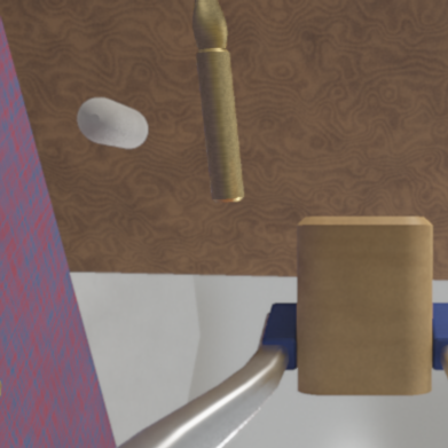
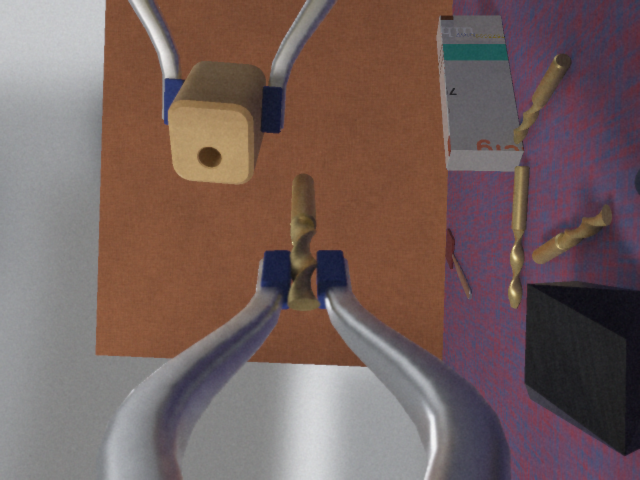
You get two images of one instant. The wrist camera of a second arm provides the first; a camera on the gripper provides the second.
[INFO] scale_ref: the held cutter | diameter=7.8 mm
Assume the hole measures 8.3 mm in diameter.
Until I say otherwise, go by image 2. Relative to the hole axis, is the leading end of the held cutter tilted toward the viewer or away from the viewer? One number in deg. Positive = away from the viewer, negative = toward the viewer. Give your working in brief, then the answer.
If it were straight, the held cutter would be seen about 32° from end-on
It's seen about 21° from end-on
Its rear end leans 32 - 21 = 11° toward the viewer, so its leading end points away from the viewer
Answer: 11
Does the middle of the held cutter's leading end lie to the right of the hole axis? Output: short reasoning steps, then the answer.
Leading end at (303,183), hole at (209,157)
Gap along the axis ≈ 5.2 mm
Pushed straight in, it lands at (304,175)
Its miss has a component of 95.8 px to the right
Scale that way ≈ 2.81 px/mm
Offset = 95.8 / 2.81 = 34.1 mm
Answer: yes
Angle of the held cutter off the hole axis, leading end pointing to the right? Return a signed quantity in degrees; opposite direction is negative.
-1
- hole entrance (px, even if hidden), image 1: (367,221)
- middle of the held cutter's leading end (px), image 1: (228,200)
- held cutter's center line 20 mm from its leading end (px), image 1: (219,116)
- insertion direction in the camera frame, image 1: [0.00, 1.00, 0.04]
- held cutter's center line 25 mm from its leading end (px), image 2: (303,212)
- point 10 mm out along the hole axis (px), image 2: (204,172)
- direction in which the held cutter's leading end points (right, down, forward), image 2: [-0.02, -0.46, 0.89]
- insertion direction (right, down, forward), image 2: [0.05, -0.61, 0.79]
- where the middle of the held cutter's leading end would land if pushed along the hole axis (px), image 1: (228,221)
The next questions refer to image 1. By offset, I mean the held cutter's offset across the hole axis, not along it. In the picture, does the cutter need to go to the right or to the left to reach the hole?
It needs to go to the right.
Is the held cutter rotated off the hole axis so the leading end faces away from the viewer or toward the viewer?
away
